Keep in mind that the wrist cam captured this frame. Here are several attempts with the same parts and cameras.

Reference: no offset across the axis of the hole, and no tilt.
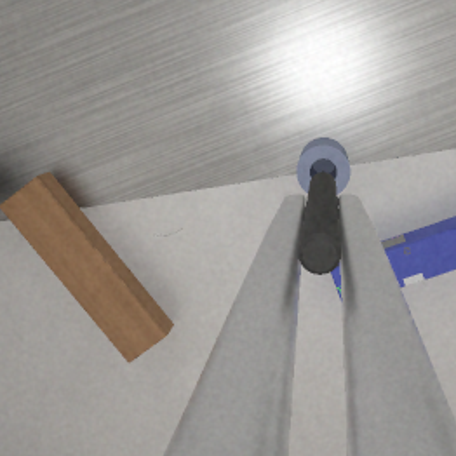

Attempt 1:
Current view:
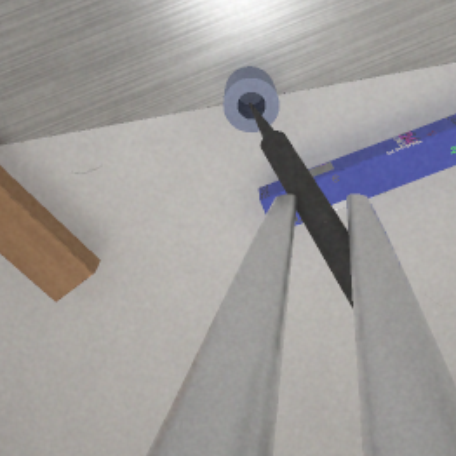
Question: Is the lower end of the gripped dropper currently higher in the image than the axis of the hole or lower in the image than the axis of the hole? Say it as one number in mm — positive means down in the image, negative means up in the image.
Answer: -2.6
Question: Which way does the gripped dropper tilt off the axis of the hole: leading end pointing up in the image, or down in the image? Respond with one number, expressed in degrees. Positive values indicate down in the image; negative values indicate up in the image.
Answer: -19
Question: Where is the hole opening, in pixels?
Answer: x=251, y=105
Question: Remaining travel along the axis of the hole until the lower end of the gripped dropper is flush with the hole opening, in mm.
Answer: Hard to tell from nearly end-on: about 0 to 16 mm. A side view would help.

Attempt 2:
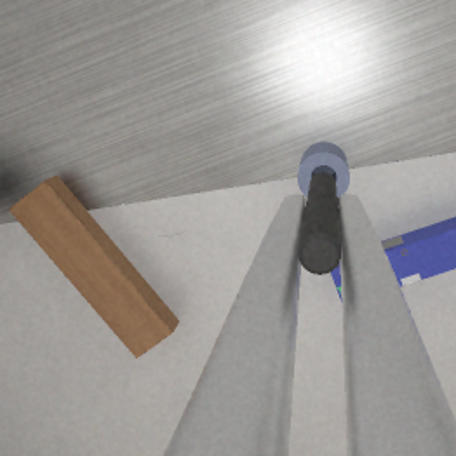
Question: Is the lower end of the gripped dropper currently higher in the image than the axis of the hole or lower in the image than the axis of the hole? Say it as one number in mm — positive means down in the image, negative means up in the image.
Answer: -3.8
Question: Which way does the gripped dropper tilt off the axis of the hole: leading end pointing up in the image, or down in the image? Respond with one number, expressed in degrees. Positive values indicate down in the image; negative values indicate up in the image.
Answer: 2
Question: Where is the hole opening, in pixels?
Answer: x=323, y=178
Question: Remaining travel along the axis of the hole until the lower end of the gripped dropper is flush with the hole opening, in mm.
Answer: Hard to tell from nearly end-on: about 0 to 14 mm. A side view would help.

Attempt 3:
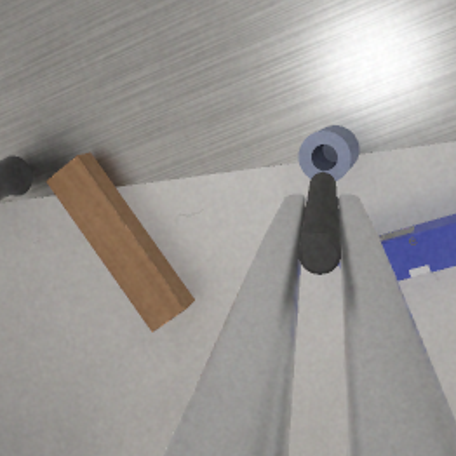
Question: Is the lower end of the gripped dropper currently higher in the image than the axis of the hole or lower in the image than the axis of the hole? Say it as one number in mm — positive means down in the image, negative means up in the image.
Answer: 5.2
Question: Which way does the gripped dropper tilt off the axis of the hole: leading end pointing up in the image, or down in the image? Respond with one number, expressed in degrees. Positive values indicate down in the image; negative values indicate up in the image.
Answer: -1
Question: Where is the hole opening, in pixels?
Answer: x=324, y=157
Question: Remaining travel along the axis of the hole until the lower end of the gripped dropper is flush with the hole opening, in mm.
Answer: Hard to tell from nearly end-on: about 0 to 12 mm. A side view would help.

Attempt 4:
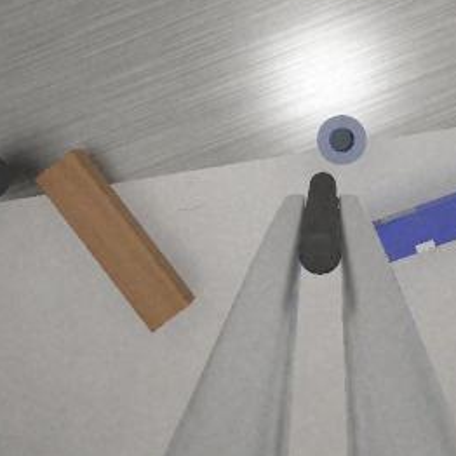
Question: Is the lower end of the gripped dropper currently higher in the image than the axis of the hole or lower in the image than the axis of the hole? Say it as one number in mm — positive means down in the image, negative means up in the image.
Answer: 12.0
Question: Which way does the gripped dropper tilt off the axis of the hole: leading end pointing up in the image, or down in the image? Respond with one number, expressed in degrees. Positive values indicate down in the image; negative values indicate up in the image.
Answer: -5
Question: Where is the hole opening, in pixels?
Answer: x=341, y=140
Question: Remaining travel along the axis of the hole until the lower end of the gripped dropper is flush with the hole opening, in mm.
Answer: Hard to tell from nearly end-on: about 4 to 28 mm. A side view would help.

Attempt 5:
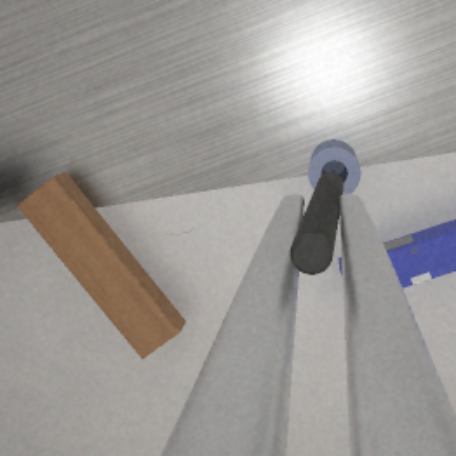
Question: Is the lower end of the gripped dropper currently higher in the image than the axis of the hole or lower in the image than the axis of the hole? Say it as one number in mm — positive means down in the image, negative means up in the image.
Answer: -1.7
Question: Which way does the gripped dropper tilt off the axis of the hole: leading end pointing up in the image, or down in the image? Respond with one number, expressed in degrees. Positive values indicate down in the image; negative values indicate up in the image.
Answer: 0
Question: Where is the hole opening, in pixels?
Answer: x=334, y=173
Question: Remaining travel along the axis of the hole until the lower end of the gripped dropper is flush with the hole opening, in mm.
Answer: Hard to tell from nearly end-on: about 0 to 14 mm. A side view would help.

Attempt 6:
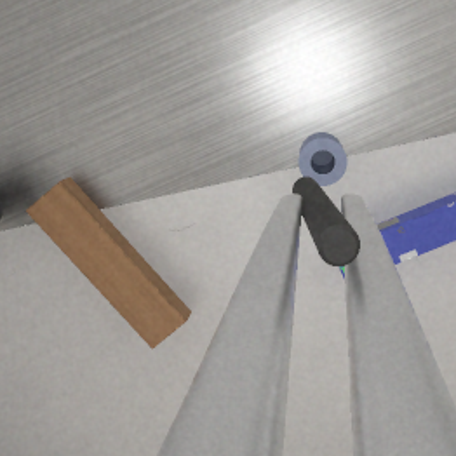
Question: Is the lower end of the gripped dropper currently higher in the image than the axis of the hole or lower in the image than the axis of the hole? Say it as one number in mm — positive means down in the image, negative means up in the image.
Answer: 2.8
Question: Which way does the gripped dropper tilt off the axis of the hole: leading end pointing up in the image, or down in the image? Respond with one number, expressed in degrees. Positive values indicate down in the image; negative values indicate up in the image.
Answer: 2
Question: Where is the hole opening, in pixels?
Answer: x=322, y=162
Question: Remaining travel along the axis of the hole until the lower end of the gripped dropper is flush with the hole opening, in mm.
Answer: Hard to tell from nearly end-on: about 9 to 34 mm. A side view would help.

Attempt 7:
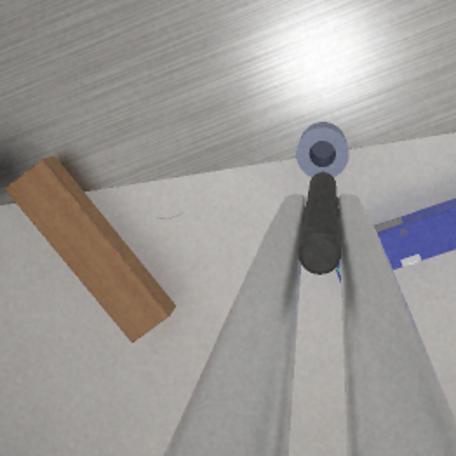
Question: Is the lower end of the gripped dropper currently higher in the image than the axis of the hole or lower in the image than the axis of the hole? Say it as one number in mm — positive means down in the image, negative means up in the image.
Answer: 6.2
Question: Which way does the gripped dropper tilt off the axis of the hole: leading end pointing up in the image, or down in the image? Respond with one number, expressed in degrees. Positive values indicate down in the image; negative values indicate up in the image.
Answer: 0
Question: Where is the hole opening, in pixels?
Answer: x=322, y=154
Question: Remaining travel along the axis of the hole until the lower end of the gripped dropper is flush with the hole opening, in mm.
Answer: Hard to tell from nearly end-on: about 0 to 14 mm. A side view would help.
